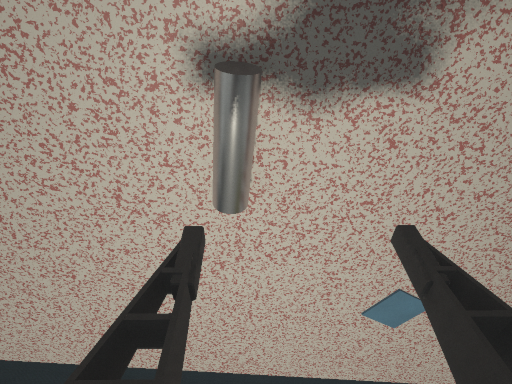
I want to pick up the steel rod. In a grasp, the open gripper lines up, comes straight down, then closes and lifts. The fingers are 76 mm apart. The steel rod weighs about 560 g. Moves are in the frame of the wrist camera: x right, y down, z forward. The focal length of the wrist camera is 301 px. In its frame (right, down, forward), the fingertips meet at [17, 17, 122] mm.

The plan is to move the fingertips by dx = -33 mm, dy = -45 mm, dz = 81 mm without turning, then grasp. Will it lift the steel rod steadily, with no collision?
No.

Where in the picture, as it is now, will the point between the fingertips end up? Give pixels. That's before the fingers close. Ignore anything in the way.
[233, 150]

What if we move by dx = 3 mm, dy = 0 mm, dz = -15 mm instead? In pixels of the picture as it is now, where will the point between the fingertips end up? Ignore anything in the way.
[314, 239]

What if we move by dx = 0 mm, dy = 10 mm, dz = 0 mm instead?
[299, 257]

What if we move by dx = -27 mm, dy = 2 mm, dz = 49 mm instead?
[239, 225]

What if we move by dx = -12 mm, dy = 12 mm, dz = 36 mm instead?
[266, 246]

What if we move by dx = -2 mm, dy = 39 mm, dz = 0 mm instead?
[295, 328]

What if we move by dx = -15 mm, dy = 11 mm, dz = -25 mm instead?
[263, 278]

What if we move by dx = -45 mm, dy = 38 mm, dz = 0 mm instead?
[188, 327]

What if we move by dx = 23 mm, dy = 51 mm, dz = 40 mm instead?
[331, 318]
